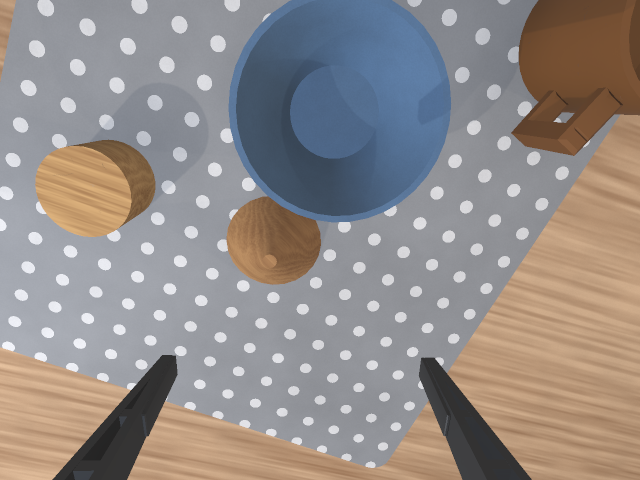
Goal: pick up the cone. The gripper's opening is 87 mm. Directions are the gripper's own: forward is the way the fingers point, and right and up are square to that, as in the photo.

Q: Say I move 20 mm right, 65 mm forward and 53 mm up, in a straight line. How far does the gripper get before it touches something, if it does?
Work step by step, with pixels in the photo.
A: Path of the gripper's tip: (300, 365) to (345, 185)
Height above the table: 124 mm to 59 mm
Nothing is in the way.
Answer: All the way
